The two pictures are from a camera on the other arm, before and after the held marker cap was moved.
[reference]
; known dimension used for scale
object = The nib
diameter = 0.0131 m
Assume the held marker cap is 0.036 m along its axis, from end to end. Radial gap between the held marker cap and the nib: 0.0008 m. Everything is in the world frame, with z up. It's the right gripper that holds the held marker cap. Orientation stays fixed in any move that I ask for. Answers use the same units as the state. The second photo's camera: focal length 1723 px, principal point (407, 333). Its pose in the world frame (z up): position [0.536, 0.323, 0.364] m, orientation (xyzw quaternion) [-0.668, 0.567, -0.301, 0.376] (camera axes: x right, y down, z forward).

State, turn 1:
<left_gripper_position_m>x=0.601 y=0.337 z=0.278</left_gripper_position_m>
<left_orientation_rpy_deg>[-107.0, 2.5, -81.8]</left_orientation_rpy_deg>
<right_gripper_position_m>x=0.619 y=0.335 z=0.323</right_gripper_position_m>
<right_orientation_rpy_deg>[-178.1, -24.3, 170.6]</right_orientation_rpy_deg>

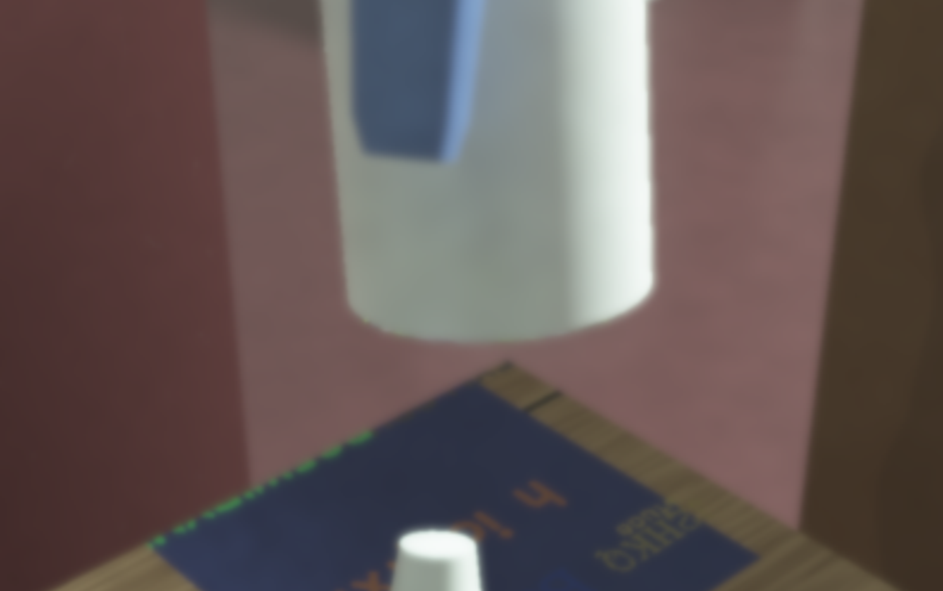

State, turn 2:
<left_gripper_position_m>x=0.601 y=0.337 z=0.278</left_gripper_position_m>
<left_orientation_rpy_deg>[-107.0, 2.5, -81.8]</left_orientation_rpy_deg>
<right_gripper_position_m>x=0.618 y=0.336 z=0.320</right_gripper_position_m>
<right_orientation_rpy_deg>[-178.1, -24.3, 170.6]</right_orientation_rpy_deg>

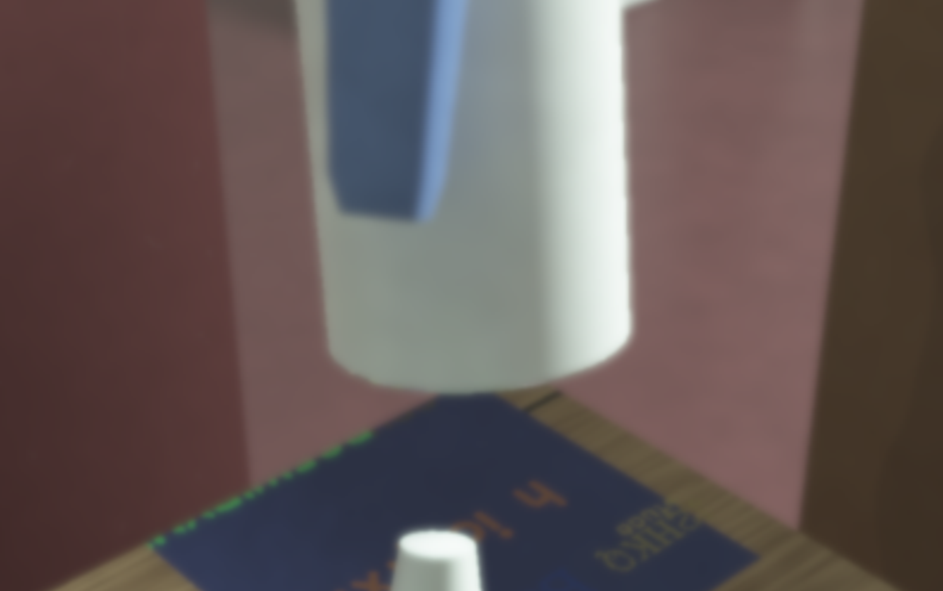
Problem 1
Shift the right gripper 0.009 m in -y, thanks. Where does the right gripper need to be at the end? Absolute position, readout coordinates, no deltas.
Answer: x=0.618 y=0.327 z=0.320
